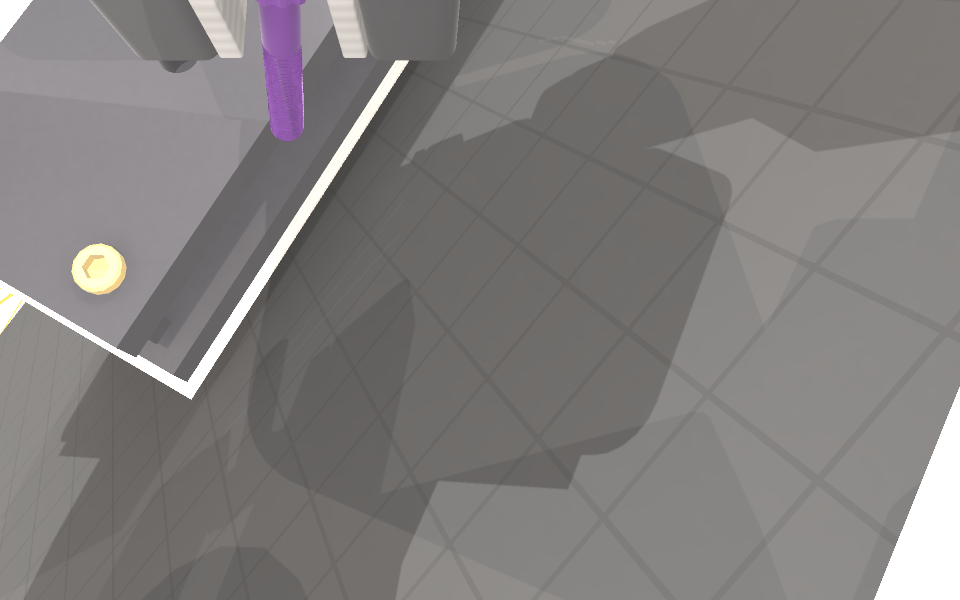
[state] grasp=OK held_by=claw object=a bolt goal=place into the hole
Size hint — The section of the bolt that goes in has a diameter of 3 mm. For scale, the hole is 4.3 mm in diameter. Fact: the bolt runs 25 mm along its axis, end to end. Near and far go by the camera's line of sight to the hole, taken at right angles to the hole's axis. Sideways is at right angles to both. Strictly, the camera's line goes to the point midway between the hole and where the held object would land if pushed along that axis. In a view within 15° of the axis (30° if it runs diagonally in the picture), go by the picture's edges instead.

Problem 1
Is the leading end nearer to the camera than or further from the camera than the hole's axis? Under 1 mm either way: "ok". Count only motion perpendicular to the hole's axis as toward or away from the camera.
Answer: Nearer
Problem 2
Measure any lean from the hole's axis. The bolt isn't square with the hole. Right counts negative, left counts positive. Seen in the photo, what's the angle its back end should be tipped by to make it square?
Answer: 10.2°
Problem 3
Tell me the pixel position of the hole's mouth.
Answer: [178, 53]
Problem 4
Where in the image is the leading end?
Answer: [287, 126]
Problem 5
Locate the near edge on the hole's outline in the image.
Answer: [187, 70]
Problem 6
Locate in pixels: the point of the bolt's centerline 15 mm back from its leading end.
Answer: [281, 30]
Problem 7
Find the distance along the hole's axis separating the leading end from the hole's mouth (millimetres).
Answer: 8.9 mm
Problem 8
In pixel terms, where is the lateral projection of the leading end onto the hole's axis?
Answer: [146, 4]
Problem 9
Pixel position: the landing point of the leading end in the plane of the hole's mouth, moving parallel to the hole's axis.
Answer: [306, 165]
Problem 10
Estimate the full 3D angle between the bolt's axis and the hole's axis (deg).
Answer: 10.4°
